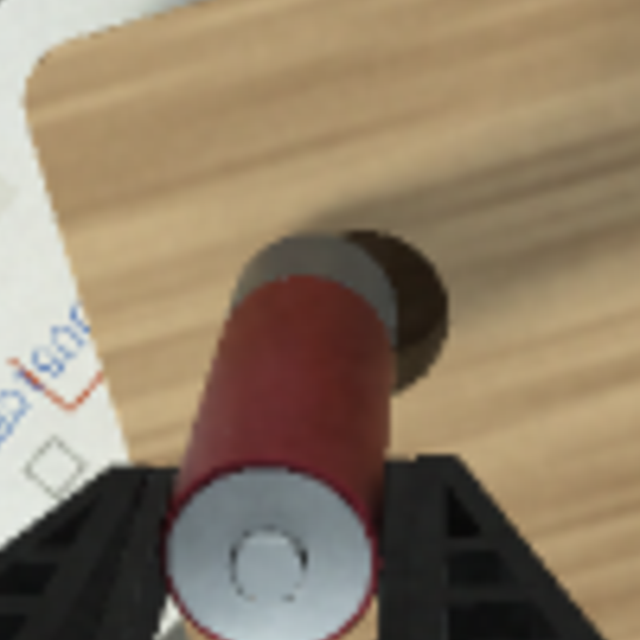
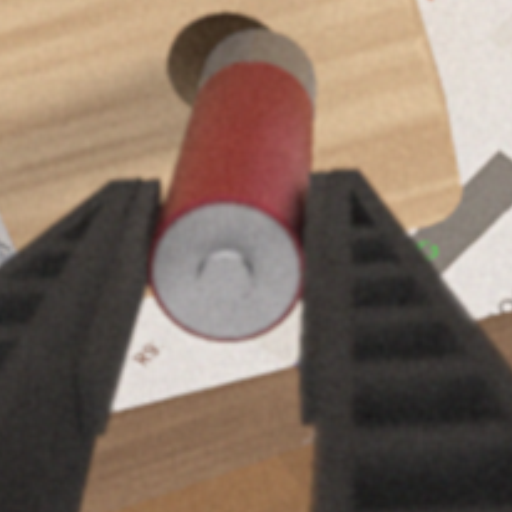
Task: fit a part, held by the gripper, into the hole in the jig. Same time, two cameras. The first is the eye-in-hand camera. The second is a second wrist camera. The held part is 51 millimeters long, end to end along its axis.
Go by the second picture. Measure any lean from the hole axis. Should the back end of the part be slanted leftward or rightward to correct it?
It should be slanted rightward.
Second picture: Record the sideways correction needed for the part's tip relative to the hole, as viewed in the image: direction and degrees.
Left, 2°
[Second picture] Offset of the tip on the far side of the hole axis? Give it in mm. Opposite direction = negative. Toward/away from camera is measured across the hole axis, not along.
0.5
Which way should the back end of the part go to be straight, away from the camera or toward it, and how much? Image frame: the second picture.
Away from the camera, 9 degrees.
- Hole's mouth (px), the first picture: (363, 316)
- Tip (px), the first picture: (313, 310)
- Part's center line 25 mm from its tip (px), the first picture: (294, 416)
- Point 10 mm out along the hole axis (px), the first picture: (357, 335)
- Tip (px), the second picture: (259, 83)
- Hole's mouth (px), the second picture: (226, 66)
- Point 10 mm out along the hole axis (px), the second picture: (222, 105)
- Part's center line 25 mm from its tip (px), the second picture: (245, 161)
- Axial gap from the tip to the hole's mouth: 2.8 mm
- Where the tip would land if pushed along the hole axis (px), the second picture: (260, 72)
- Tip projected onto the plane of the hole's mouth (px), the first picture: (316, 305)
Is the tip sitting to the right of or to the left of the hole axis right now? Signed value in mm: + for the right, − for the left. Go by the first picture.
-4.2
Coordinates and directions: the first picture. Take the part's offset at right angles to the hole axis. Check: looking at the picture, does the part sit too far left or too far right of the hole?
Too far left
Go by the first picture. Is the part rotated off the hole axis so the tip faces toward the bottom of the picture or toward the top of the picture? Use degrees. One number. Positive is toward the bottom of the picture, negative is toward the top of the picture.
-9
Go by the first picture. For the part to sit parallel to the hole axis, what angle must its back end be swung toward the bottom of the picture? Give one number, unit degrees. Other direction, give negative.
-9
